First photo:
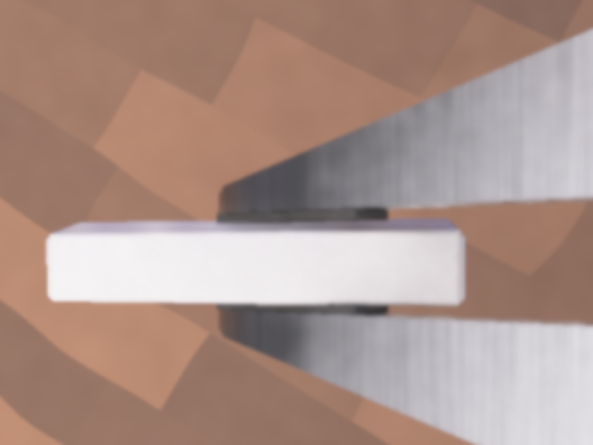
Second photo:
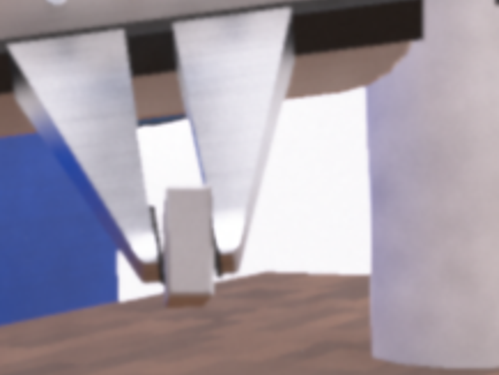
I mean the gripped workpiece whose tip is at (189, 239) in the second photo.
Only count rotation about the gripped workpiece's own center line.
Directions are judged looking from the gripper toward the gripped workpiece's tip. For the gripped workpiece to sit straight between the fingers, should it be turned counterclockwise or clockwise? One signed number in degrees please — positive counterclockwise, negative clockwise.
-6
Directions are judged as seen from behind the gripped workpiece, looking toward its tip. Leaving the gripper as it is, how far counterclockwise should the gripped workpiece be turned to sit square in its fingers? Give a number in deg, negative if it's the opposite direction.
-6
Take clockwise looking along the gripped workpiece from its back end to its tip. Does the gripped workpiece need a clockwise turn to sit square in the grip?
Yes
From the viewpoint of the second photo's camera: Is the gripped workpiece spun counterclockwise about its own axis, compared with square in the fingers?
No
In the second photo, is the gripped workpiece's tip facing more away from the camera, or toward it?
Toward
